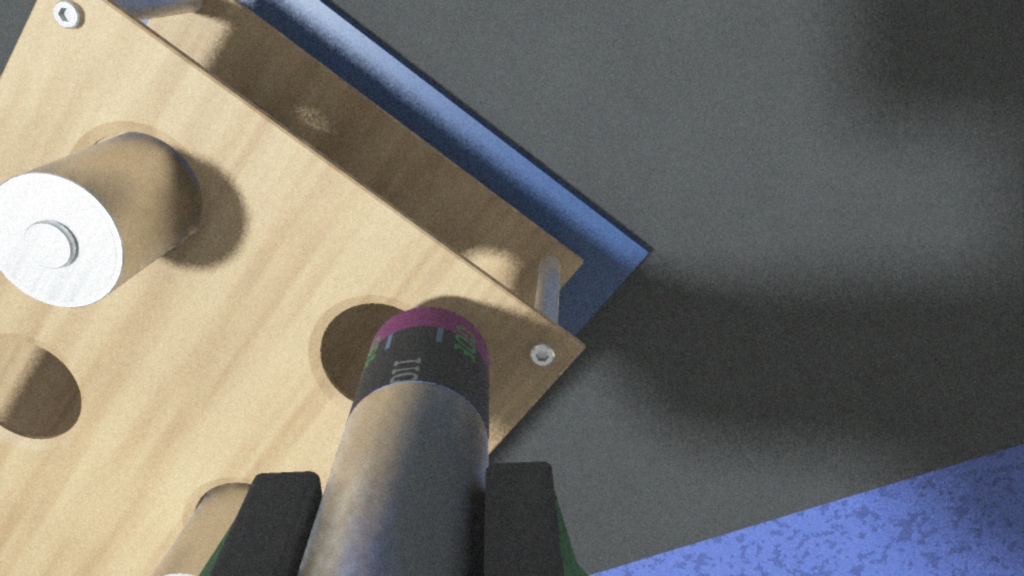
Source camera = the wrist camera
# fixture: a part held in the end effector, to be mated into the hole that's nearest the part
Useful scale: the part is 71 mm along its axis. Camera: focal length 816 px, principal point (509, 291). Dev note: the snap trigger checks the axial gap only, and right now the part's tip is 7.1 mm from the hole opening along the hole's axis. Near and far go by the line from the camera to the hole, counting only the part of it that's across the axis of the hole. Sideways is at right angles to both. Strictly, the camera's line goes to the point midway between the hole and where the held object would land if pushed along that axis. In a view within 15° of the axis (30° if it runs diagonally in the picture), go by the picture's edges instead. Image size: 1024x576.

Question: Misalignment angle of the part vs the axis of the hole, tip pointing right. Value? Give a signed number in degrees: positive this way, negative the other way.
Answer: -4.7
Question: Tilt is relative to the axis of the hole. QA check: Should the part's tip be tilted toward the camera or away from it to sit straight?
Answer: The tip should be tilted 2.4° toward the camera.
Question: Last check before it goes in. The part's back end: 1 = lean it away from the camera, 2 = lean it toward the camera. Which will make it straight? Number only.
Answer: 1
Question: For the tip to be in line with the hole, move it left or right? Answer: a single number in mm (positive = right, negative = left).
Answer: -8.6
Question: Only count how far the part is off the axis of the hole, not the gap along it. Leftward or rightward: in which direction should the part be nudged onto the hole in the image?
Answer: Leftward
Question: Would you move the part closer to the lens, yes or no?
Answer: No
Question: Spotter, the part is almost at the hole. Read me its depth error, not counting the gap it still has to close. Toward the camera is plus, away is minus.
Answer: +8.0 mm
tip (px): (429, 361)
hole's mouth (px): (377, 360)
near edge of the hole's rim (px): (398, 310)
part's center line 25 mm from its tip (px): (417, 438)
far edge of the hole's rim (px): (358, 407)
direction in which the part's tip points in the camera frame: [-0.02, -0.38, 0.93]
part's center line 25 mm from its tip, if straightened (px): (401, 439)
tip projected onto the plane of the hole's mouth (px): (436, 343)
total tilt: 5.3°
